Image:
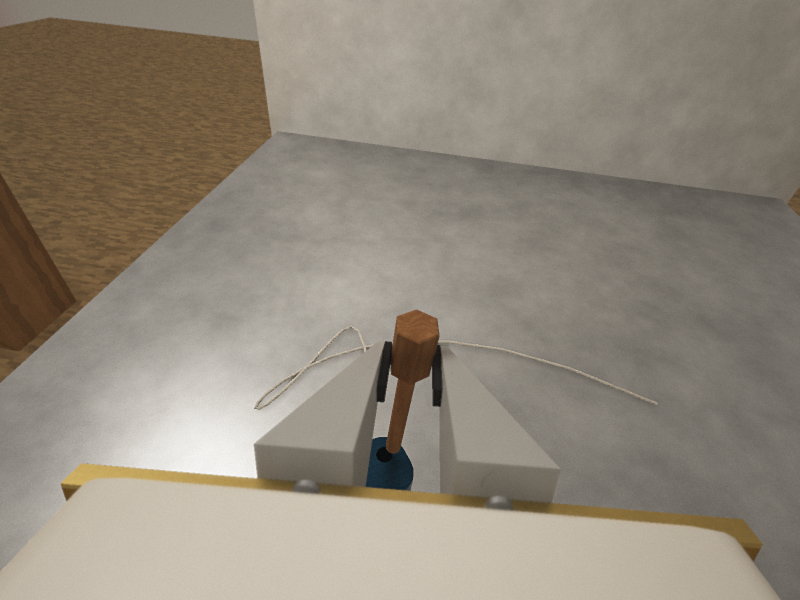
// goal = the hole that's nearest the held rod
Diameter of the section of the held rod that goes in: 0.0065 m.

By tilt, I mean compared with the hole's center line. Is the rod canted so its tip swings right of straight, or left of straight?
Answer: Left
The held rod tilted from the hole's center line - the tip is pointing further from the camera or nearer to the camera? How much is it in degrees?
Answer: 0 degrees
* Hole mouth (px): [384, 454]
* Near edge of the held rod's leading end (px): [392, 453]
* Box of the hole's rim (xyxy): [376, 446, 392, 461]
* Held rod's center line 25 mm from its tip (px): [399, 414]
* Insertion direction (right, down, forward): [-0.06, 0.74, 0.67]
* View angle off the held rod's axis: 29 degrees
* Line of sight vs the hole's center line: 28 degrees
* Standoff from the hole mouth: 0.63 cm
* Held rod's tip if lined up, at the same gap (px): [385, 447]
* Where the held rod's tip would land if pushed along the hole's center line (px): [392, 453]
